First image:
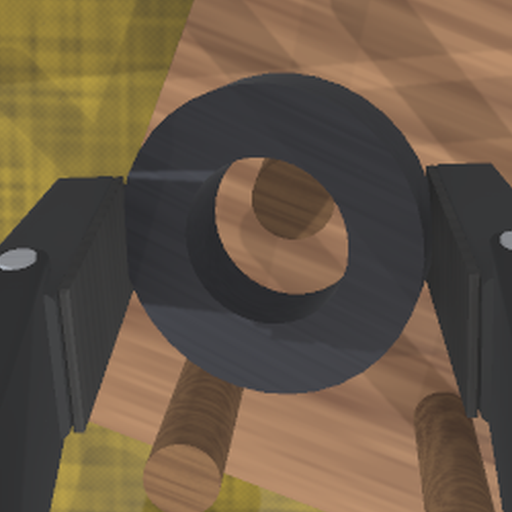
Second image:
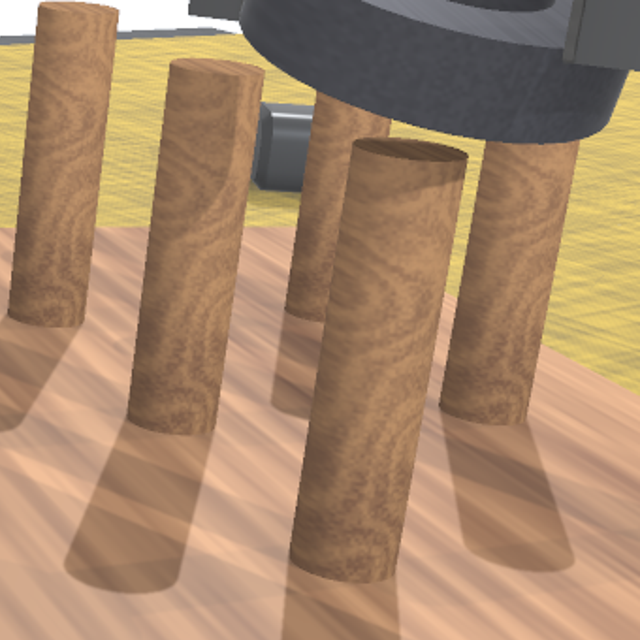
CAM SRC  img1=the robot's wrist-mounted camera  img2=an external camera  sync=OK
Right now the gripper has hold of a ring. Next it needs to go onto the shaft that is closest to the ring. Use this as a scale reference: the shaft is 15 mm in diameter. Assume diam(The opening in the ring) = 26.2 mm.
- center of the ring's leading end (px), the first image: [288, 217]
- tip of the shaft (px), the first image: [293, 199]
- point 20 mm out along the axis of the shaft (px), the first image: [284, 239]
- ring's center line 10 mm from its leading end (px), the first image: [269, 236]
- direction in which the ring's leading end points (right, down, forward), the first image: [0.27, -0.12, 0.95]
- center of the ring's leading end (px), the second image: [422, 64]
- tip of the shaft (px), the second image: [410, 149]
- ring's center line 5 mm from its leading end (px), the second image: [434, 28]
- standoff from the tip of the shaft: 11 mm
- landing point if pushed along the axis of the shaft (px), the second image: [408, 149]
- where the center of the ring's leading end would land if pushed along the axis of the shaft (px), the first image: [293, 197]

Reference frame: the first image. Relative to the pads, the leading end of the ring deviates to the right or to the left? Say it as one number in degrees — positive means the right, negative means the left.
16.6

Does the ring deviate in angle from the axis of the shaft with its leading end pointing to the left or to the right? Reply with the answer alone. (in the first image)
right

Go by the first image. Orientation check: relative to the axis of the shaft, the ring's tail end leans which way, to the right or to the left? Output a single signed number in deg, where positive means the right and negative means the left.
-13.0

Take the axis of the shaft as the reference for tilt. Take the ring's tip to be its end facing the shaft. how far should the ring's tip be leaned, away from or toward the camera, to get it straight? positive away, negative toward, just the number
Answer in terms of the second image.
-9.4°

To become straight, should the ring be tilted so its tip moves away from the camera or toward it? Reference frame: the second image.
It should be tilted so its tip moves toward the camera.

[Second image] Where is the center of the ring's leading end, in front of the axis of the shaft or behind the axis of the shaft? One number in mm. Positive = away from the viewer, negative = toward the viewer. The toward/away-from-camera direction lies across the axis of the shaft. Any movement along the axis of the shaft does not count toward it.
0
